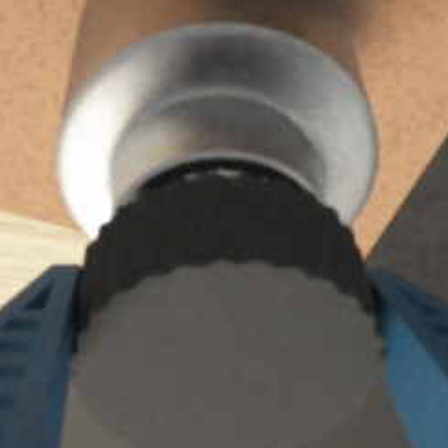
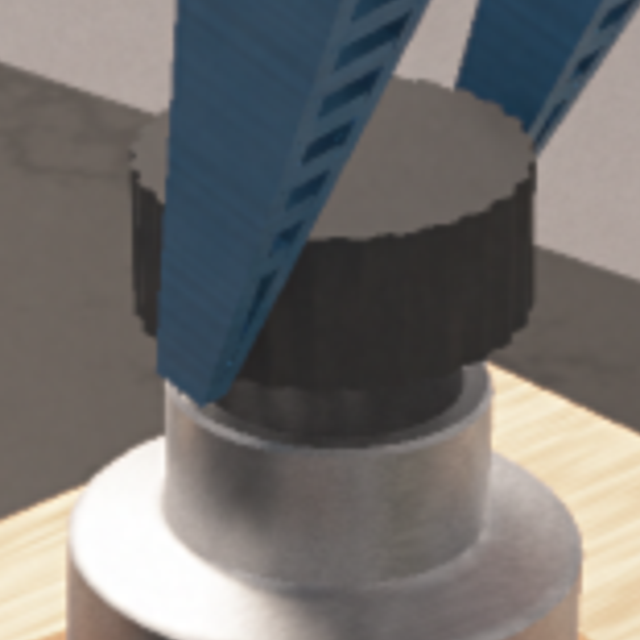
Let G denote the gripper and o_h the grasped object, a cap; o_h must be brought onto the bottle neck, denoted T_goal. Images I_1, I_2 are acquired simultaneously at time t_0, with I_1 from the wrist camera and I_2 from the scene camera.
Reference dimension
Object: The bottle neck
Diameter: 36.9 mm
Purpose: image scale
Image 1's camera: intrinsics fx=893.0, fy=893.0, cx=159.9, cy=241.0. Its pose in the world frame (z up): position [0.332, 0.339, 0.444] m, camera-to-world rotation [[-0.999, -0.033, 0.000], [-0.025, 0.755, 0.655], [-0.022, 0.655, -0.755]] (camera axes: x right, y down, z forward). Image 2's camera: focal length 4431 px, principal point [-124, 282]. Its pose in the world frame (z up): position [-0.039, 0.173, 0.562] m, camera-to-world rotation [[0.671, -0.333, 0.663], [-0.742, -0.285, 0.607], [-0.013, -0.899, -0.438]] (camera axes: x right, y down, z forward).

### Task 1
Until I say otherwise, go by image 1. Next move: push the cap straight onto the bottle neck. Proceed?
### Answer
Yes. It's lined up and straight, so guide it straight on.
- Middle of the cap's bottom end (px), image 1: [220, 283]
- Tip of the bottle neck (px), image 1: [218, 244]
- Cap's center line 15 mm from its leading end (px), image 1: [225, 357]
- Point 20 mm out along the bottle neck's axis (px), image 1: [222, 333]
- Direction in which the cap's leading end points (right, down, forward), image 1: [0.00, -0.68, 0.74]
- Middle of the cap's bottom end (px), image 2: [332, 299]
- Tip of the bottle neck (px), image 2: [329, 374]
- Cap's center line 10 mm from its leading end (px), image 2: [332, 218]
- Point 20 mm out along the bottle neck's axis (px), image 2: [335, 212]
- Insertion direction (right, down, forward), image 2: [0.01, 0.90, 0.44]
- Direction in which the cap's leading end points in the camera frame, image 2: [0.05, 0.90, 0.44]
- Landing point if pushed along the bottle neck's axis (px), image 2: [329, 374]
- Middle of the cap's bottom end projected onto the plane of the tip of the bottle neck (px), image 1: [218, 244]
